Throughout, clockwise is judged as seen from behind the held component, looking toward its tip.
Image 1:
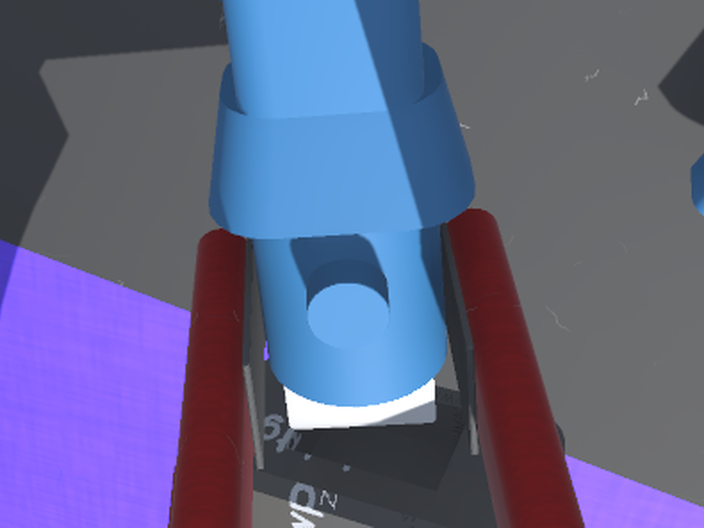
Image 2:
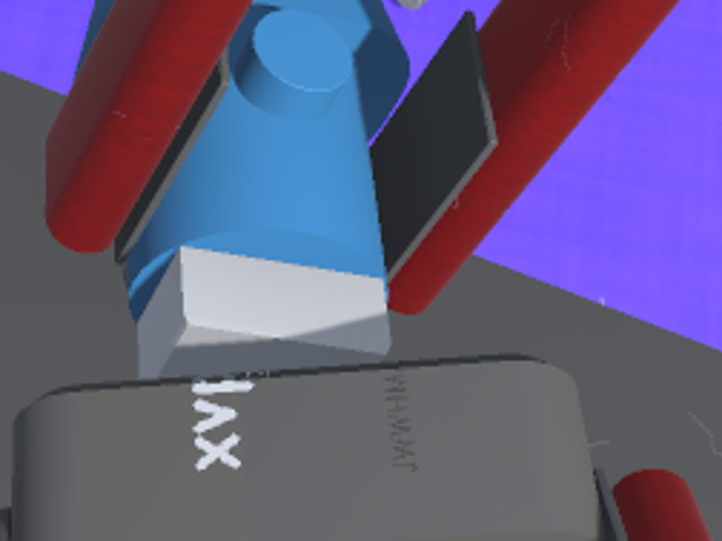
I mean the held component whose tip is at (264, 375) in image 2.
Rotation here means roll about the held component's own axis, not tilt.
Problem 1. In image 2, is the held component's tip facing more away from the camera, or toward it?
Toward
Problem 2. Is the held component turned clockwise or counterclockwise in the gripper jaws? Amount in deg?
Clockwise, 2 deg
